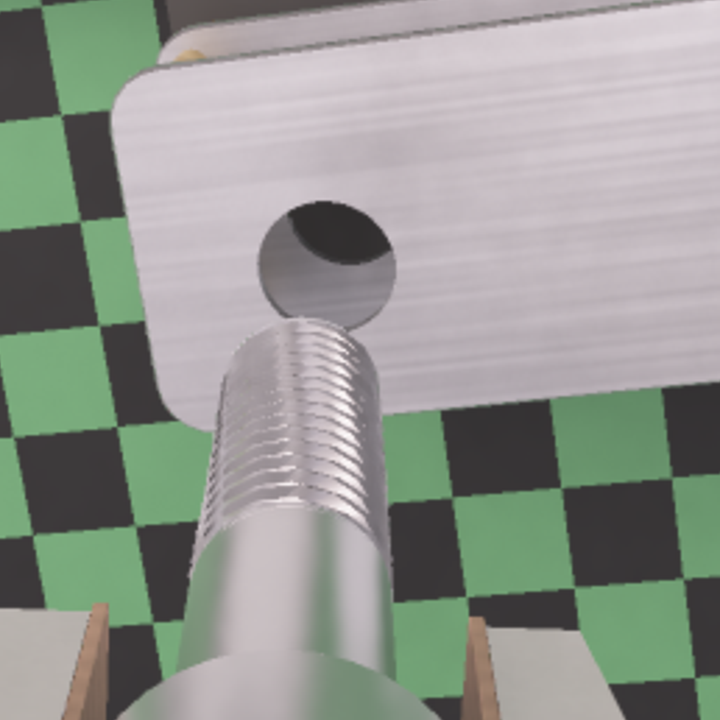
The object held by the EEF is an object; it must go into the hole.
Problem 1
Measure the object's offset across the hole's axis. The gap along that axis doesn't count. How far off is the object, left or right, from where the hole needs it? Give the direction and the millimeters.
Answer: 1 mm right
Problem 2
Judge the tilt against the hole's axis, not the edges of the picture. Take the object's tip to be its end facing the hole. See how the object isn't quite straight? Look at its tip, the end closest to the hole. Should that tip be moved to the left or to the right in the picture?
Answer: Right
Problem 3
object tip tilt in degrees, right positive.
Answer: -6
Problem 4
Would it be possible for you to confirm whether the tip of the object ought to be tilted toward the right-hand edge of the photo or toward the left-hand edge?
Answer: It ought to be tilted toward the right-hand edge.
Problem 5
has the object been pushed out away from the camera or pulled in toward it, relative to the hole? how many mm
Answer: pulled in toward the camera, 1 mm
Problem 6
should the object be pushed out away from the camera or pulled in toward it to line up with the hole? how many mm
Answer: pushed out away from the camera, 1 mm
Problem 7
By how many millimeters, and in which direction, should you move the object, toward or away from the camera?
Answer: 1 mm away from the camera
